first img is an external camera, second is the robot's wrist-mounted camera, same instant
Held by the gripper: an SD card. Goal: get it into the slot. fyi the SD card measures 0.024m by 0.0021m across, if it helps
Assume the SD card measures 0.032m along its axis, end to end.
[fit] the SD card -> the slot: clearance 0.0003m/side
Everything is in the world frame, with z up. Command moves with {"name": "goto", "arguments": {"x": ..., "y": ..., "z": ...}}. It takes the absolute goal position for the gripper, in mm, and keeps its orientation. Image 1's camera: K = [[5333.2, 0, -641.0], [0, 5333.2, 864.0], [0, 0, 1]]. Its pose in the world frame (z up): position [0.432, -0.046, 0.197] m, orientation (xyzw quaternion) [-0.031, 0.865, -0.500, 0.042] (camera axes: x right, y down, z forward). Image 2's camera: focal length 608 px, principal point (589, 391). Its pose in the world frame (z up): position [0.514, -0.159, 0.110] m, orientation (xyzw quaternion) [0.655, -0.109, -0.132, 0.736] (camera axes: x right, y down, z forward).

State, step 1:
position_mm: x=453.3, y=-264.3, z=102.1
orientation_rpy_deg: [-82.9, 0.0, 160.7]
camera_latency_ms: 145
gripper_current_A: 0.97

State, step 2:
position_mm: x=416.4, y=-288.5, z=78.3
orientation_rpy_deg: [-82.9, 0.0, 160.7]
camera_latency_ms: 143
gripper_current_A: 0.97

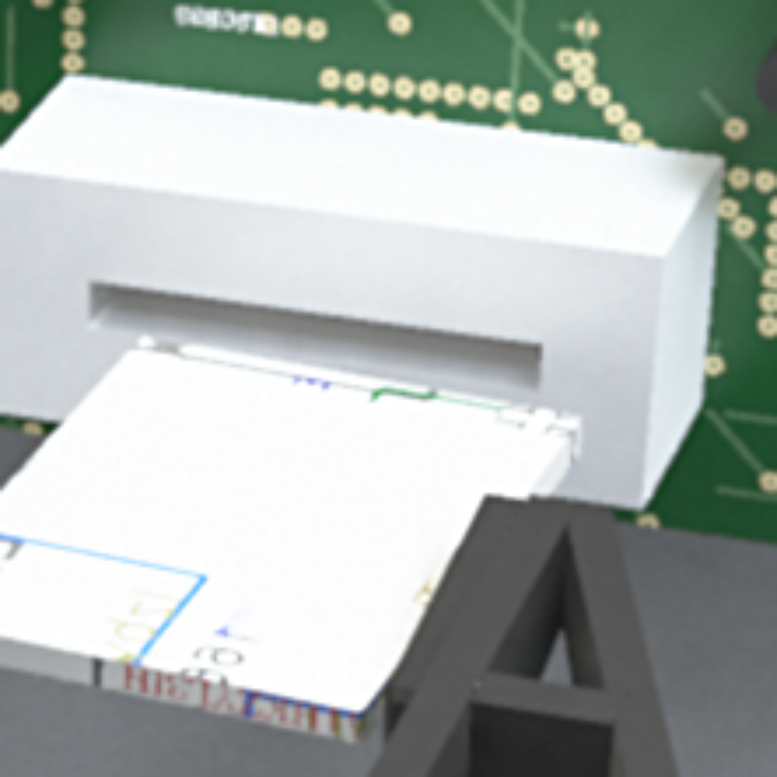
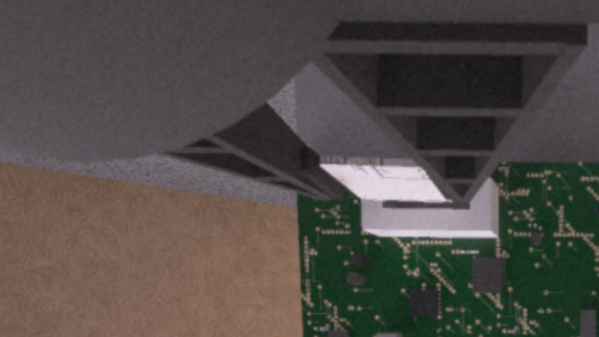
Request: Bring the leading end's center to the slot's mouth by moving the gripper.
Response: {"name": "goto", "arguments": {"x": 418.6, "y": -293.7, "z": 79.2}}
